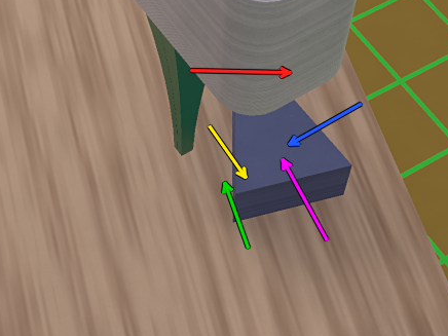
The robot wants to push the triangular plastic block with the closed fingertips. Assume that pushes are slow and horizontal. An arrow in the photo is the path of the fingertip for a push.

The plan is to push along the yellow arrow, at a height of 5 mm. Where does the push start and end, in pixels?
From (209, 126) to (245, 177)

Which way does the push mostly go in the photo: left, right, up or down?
down

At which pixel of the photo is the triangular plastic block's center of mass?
(270, 142)

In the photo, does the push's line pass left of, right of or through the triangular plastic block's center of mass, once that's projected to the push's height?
Left of it

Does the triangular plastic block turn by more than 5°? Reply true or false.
true
